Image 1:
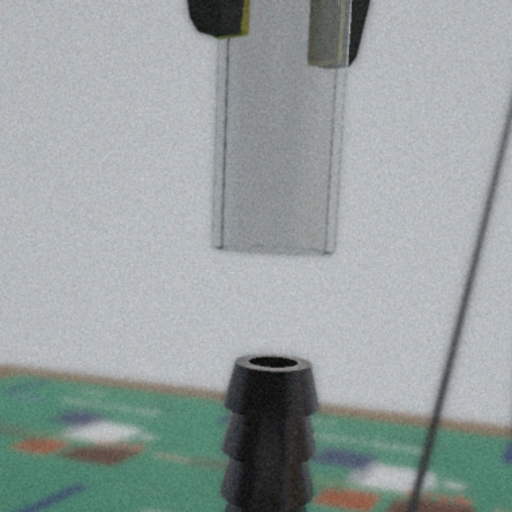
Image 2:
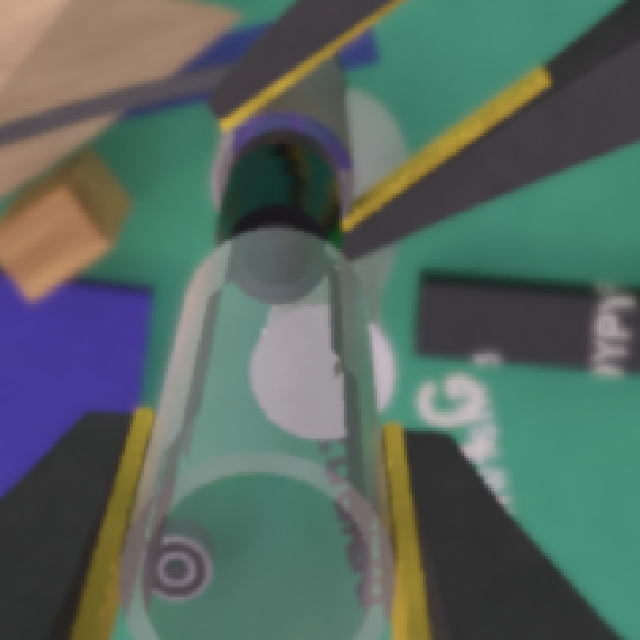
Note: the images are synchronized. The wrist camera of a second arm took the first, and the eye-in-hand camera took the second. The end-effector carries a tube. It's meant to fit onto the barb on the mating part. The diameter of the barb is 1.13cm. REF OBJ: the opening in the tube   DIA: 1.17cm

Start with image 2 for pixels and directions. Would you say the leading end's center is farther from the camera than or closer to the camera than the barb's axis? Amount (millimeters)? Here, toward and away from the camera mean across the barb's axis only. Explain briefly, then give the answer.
Image 2: leading end at [276, 316], barb at [277, 254]
Image 1: leading end at [273, 250], barb at [273, 361]
Let g be the gap along the axis, d the offset away from image 2's camera, and s the offset to the right in image 2
s ≈ 0.3 mm
In image 2 it looks 4.5 mm out along the axis: 0.32 g + 0.95 d = 4.5
In image 1 it looks 12.3 mm out along the axis: 0.97 g + 0.15 d - 0.17 s = 12.3
Solving: g = 12.7 mm, d = 0.5 mm
So: 0.5 mm farther
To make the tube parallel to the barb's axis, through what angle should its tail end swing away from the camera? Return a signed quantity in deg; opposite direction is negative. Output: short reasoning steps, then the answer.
Leading end at [276, 316]
30 mm back along its center line: [262, 519]
If it were straight, that would be at [262, 519]
The difference has a component of 0.0 px closer to the camera
At about 17.32 px/mm, that's 0.0 / 17.32 = 0.0 mm
Its tail end leans asin(0.0 / 30) = 0° that way
So: 0
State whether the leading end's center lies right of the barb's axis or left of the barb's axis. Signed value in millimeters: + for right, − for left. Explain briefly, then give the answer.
Leading end at [276, 316], barb at [277, 254]
Gap along the axis ≈ 12.6 mm
Pushed straight on, it lands at [280, 260]
Its miss has a component of 3.0 px right
Scale that way ≈ 11.92 px/mm
Offset = 3.0 / 11.92 = 0.3 mm
So: 0.3
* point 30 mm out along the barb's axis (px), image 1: [286, 85]
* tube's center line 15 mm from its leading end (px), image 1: [279, 109]
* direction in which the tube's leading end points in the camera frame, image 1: [-0.05, 0.98, 0.19]
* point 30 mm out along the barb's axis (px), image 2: [265, 409]
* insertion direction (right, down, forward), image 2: [-0.02, -0.13, 0.99]
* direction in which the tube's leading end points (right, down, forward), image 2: [-0.02, -0.13, 0.99]
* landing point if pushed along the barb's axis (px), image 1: [268, 361]
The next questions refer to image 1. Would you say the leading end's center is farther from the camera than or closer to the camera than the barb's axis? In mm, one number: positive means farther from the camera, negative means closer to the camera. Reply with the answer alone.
0.2
